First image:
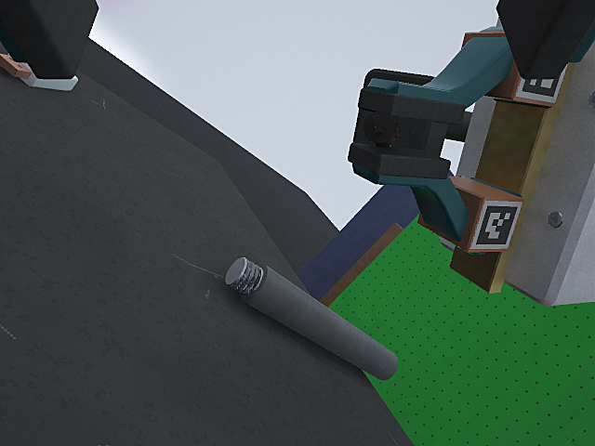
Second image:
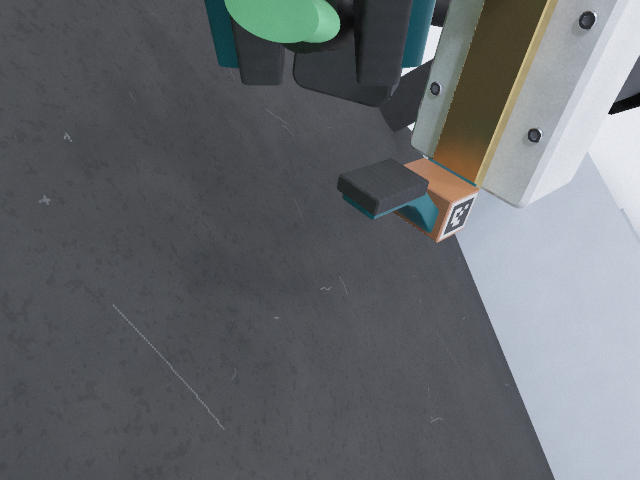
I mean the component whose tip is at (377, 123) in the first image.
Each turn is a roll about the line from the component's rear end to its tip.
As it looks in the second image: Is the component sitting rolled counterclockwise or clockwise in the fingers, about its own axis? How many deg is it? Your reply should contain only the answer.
18 degrees clockwise
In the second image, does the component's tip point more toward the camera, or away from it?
away
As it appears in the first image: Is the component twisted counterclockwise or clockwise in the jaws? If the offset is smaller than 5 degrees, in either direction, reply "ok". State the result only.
counterclockwise
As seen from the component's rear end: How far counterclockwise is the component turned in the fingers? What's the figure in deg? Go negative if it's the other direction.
-18
